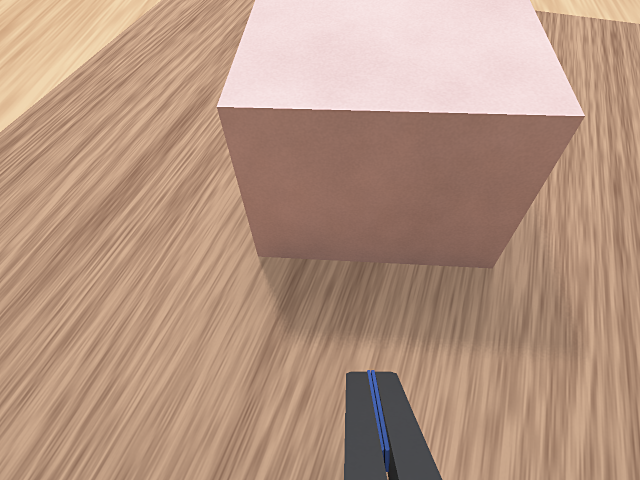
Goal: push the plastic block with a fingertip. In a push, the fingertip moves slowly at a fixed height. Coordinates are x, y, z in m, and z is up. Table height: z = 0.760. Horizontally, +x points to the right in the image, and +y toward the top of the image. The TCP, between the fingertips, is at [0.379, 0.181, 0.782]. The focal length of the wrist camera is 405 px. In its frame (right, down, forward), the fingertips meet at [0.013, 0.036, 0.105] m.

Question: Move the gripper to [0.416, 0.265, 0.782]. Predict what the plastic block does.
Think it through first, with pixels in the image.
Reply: The push goes from [370, 379] to [453, 154].
In the image, it goes mostly up.
The center of mass is at [380, 140]. Projected to the push's height, it's at [377, 164].
The push's line passes right of the center of mass.
Pushing up, right of the center of mass, turns it counterclockwise.
Answer: It slides, and turns counterclockwise by about 35° (seen from above).
